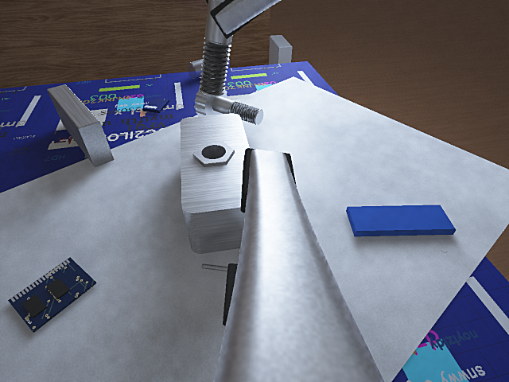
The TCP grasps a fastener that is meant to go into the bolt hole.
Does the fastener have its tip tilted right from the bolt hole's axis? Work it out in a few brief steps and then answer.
Tip at (211, 92)
30 mm back along its center line: (217, 41)
If it were straight, that would be at (206, 42)
The difference has a component of 11.2 px right
At about 1.75 px/mm, that's 11.2 / 1.75 = 6.4 mm
Its back end leans asin(6.4 / 30) = 12° that way, so its tip points left
Answer: no
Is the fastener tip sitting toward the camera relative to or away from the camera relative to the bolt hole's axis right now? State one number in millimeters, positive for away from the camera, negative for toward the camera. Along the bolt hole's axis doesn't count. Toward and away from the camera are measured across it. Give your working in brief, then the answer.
Tip at (211, 92), bolt hole at (213, 151)
Gap along the axis ≈ 43.3 mm
Pushed straight in, it lands at (217, 148)
Its miss has a component of 3.2 px away from the camera
Scale that way ≈ 0.81 px/mm
Offset = 3.2 / 0.81 = 4.0 mm
Answer: 4.0
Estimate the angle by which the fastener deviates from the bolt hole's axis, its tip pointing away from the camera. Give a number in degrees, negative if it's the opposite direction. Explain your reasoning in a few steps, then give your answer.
If it were straight, the fastener would be seen about 65° from end-on
It's seen about 70° from end-on
Its back end leans 70 - 65 = 5° away from the camera, so its tip points toward the camera
Answer: -5
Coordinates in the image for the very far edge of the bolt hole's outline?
(213, 144)
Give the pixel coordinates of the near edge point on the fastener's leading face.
(212, 96)
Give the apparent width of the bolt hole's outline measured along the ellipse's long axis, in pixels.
24
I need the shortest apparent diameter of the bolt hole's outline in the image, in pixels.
14
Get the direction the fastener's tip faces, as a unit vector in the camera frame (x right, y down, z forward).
[-0.20, 0.79, 0.58]
